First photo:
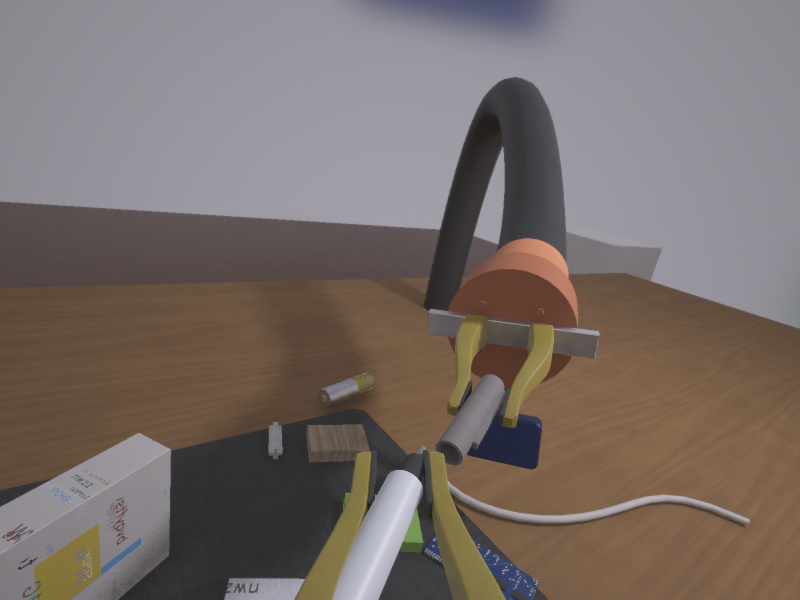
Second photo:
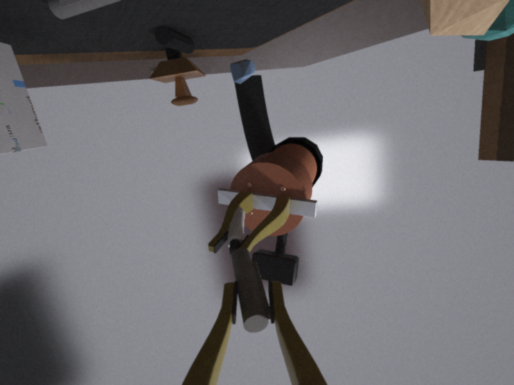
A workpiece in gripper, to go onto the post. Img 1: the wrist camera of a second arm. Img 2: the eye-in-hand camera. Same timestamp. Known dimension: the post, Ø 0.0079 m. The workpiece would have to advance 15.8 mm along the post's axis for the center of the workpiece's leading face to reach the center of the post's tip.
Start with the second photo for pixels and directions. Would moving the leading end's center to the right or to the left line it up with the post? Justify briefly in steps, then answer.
Leading end at (240, 255), post at (233, 257)
Gap along the axis ≈ 15.8 mm
Pushed straight on, it lands at (241, 241)
Its miss has a component of 6.6 px to the right
Scale that way ≈ 1.47 px/mm
Offset = 6.6 / 1.47 = 4.5 mm
=> Left
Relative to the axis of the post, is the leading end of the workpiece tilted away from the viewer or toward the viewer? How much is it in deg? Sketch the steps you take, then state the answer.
If it were straight, the workpiece would be seen about 35° from end-on
It's seen about 40° from end-on
Its tail end leans 40 - 35 = 5° away from the viewer, so its leading end points toward the viewer
=> Toward, 5°
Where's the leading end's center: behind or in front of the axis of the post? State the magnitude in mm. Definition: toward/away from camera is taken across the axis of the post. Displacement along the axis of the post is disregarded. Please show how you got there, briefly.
Leading end at (240, 255), post at (233, 257)
Gap along the axis ≈ 15.8 mm
Pushed straight on, it lands at (241, 241)
Its miss has a component of 16.6 px toward the viewer
Scale that way ≈ 1.25 px/mm
Offset = 16.6 / 1.25 = 13.3 mm
=> In front, 13.3 mm
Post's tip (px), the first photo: (422, 448)
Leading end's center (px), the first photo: (448, 453)
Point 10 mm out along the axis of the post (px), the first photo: (430, 431)
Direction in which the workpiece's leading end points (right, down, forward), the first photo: [-0.50, 0.38, -0.78]
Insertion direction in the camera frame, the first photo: [-0.35, 0.33, -0.88]
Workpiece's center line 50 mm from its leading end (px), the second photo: (256, 323)
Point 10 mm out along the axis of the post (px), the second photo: (232, 266)
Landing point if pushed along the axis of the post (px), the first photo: (437, 481)
